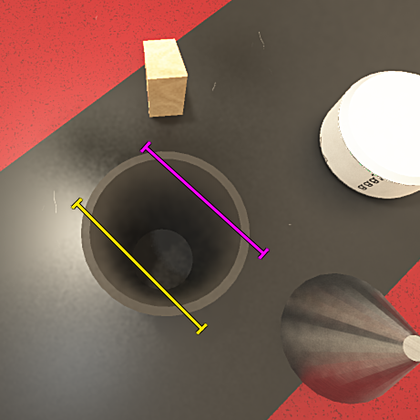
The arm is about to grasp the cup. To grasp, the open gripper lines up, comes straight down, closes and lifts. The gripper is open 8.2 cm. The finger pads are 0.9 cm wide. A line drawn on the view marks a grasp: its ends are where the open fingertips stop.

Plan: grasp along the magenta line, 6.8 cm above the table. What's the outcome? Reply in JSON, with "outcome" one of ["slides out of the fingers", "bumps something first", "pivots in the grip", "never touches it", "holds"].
{"outcome": "slides out of the fingers"}
